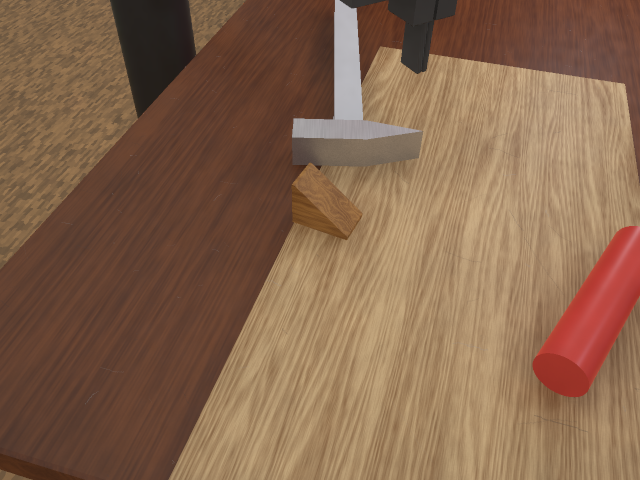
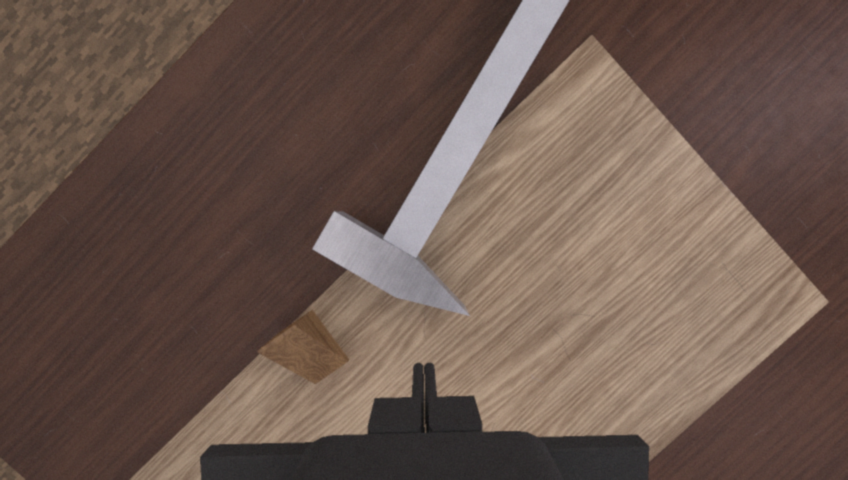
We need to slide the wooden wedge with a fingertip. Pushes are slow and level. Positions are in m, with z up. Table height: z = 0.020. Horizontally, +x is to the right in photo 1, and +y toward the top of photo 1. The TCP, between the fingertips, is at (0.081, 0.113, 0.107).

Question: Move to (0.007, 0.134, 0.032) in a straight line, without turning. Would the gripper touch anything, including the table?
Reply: Yes
